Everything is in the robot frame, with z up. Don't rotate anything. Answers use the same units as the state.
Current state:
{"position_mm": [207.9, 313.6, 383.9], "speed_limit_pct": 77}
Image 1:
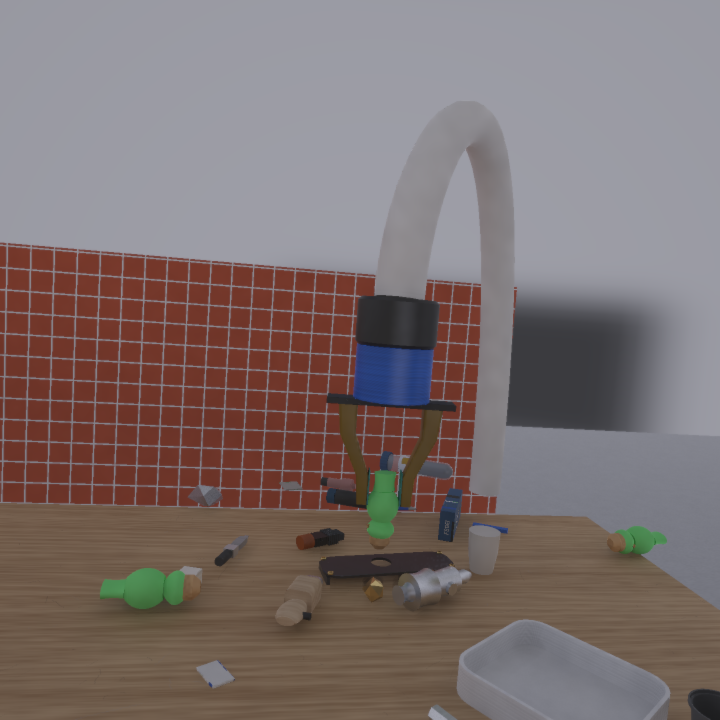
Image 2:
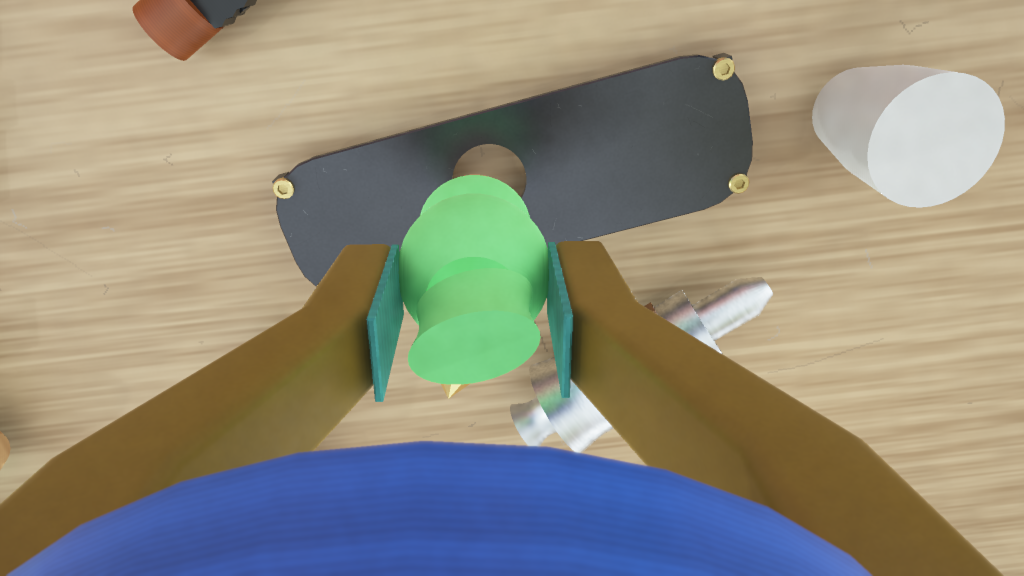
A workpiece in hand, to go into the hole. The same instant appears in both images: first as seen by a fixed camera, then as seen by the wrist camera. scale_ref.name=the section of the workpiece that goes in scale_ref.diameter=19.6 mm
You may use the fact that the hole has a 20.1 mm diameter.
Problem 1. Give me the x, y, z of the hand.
[207.9, 313.6, 383.9]
